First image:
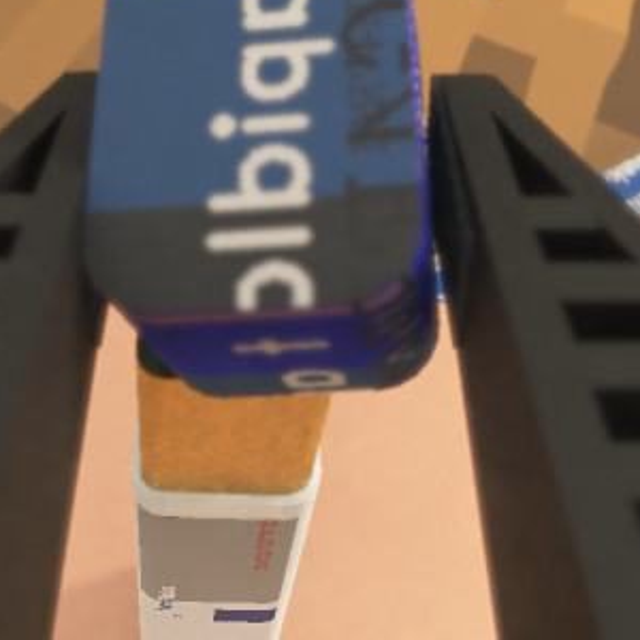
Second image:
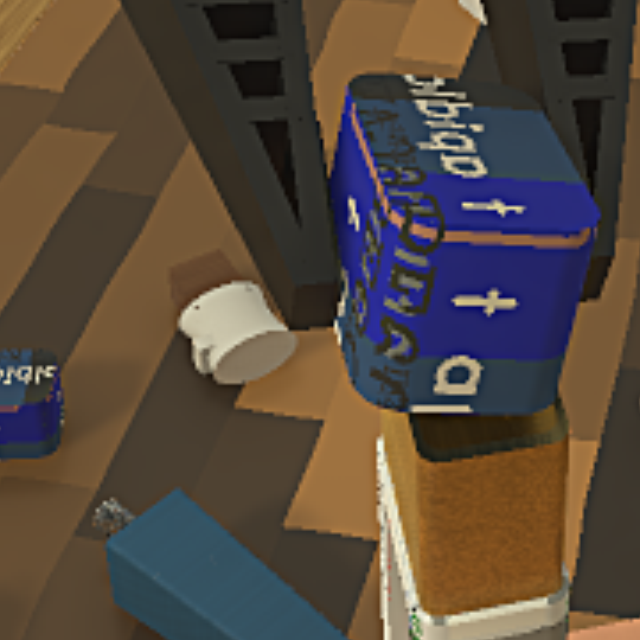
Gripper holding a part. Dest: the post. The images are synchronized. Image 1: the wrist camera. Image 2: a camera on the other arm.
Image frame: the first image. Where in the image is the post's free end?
(242, 221)
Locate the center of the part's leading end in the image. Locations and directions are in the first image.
(299, 185)
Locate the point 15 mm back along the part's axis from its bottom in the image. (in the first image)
(266, 98)
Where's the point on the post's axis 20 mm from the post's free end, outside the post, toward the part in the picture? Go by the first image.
(257, 67)
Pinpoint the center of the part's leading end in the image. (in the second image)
(430, 324)
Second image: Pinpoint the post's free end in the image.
(470, 357)
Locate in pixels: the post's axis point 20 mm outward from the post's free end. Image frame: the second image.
(470, 208)
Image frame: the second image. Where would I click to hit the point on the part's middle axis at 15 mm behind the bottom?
(458, 194)
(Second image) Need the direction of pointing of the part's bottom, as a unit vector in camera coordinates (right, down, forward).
[-0.23, 0.92, 0.33]
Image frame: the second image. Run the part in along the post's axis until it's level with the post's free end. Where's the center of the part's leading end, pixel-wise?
(430, 363)
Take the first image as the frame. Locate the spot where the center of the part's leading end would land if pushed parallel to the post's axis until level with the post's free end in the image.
(293, 222)
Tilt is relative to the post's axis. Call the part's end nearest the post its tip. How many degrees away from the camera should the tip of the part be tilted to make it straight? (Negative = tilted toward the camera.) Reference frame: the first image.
-11°
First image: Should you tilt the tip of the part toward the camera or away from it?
toward
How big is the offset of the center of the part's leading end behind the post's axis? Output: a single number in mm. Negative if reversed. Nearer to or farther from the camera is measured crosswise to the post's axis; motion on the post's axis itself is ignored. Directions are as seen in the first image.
0
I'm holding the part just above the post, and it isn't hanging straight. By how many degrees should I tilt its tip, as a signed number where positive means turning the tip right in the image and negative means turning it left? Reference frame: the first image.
-12°
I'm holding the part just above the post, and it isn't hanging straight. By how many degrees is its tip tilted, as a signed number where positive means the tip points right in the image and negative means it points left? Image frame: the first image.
12°
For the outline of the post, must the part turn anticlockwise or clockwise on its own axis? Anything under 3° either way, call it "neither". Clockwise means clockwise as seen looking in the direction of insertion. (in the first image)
neither
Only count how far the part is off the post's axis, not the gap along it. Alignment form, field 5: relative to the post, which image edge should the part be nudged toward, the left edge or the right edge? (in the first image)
Left edge
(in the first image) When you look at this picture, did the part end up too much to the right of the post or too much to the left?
right
